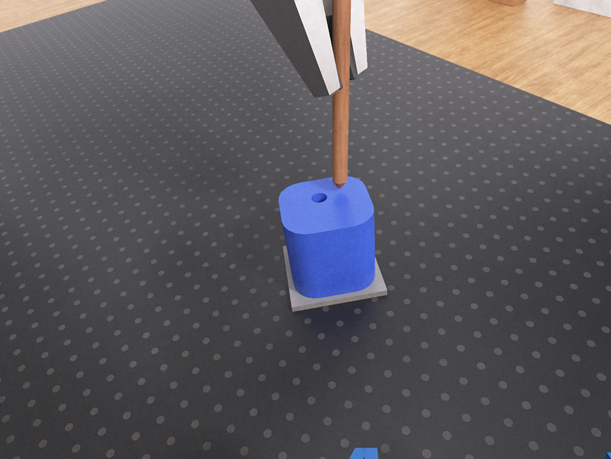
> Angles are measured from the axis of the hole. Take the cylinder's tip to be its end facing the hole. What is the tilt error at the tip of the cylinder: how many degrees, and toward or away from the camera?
6° toward the camera
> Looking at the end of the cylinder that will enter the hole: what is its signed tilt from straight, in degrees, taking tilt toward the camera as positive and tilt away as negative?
6°
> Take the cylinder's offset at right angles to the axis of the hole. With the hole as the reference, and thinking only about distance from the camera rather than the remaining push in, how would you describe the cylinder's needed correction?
Closer to the camera
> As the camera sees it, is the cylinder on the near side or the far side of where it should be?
the far side
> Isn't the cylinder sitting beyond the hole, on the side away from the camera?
Yes
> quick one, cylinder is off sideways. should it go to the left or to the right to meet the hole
to the left
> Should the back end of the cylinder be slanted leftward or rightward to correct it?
It should be slanted leftward.
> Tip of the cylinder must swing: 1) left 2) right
2
